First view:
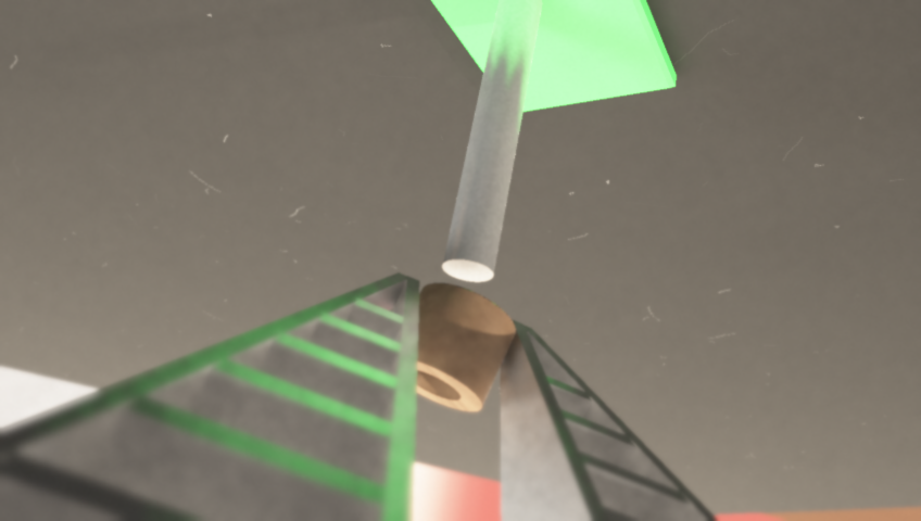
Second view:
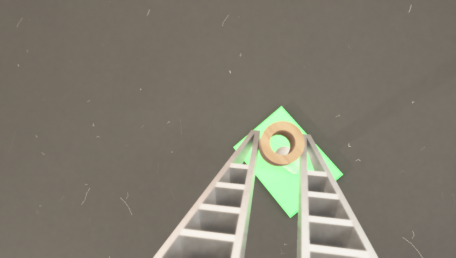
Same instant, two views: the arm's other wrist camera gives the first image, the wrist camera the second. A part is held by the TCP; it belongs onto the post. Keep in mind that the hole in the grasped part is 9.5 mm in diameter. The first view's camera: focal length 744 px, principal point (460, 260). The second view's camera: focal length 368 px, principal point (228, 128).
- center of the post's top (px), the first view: (467, 270)
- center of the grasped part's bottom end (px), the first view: (468, 310)
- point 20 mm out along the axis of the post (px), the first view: (443, 393)
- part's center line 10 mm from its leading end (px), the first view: (442, 365)
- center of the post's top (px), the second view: (284, 155)
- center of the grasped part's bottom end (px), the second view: (278, 146)
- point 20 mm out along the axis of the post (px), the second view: (278, 149)
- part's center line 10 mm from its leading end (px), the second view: (281, 143)
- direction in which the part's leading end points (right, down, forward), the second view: [0.01, 0.16, 0.99]
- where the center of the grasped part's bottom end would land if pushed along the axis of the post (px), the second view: (279, 148)
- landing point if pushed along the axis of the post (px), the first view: (474, 280)
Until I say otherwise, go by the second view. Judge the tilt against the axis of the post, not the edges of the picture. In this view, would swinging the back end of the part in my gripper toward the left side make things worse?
No
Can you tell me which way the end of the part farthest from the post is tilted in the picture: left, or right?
Right
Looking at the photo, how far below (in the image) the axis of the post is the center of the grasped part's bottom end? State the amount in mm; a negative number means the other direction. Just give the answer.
-3
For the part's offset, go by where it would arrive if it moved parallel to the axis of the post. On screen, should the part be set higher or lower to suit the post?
lower
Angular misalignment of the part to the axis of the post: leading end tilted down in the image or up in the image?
up
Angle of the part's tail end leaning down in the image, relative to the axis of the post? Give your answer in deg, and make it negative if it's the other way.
+2
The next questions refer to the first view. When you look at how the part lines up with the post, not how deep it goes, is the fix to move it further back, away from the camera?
No
